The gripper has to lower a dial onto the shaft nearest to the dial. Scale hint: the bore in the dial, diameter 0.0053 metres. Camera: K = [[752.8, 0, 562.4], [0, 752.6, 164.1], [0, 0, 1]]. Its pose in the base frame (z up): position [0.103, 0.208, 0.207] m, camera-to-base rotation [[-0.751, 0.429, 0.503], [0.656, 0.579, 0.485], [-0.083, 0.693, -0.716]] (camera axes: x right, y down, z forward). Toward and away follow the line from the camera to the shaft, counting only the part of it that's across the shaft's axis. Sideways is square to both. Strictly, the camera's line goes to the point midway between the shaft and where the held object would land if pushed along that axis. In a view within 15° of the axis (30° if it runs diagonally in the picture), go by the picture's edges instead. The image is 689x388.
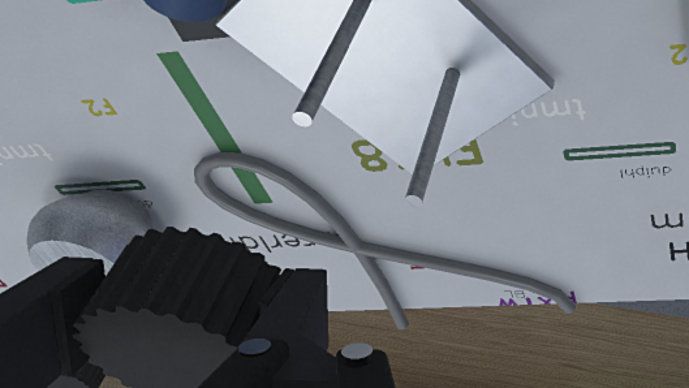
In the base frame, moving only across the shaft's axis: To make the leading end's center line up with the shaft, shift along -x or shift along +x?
+x
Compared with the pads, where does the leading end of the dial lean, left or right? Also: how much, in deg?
Right, 5 degrees
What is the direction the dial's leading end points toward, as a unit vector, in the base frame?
[-0.01, 0.01, -1.00]
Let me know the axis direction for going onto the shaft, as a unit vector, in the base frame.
[0.00, 0.00, -1.00]
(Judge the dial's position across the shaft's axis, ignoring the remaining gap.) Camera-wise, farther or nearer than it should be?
Nearer
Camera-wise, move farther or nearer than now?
Farther
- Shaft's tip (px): (302, 119)
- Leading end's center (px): (212, 283)
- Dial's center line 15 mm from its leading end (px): (178, 348)
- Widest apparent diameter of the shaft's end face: 20 px
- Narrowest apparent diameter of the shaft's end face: 13 px
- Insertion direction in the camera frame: [0.08, -0.69, 0.72]
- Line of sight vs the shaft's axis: 47 degrees
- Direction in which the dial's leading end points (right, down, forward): [0.10, -0.69, 0.72]
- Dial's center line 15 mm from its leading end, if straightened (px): (179, 348)
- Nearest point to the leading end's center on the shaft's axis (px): (211, 296)
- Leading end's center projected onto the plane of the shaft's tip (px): (304, 105)
